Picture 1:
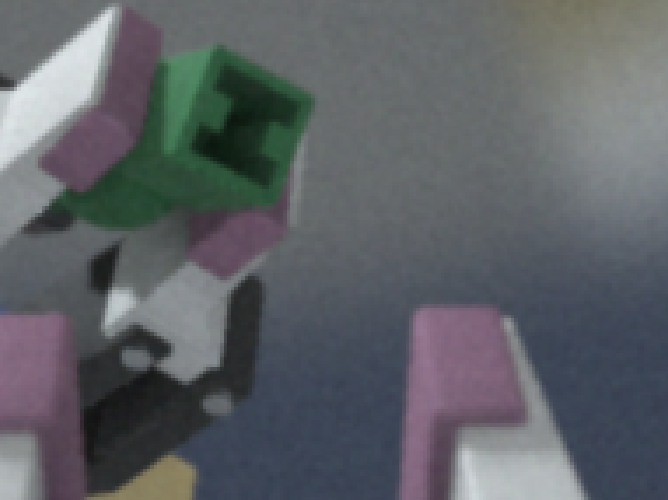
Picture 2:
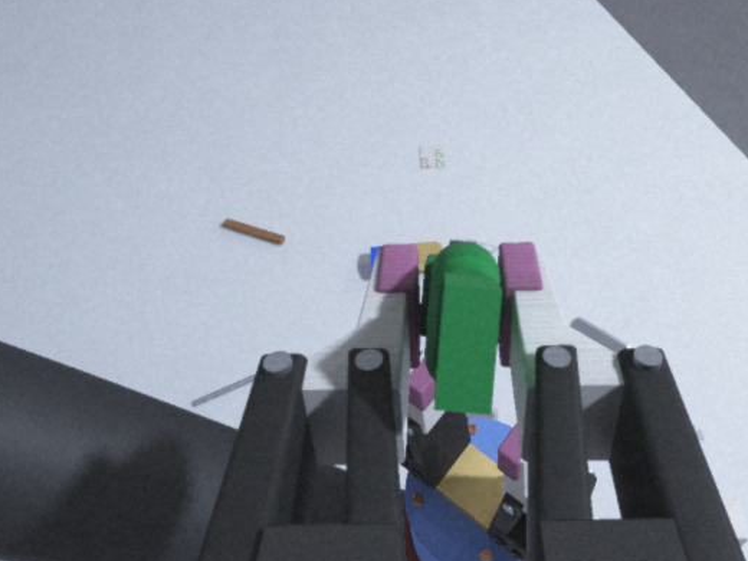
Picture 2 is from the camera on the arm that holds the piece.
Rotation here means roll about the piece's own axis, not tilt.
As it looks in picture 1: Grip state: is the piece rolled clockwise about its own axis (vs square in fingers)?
No

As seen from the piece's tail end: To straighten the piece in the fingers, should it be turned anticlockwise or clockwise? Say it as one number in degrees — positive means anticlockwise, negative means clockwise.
6

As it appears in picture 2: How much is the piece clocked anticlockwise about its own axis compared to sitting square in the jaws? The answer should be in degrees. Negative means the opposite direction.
-6
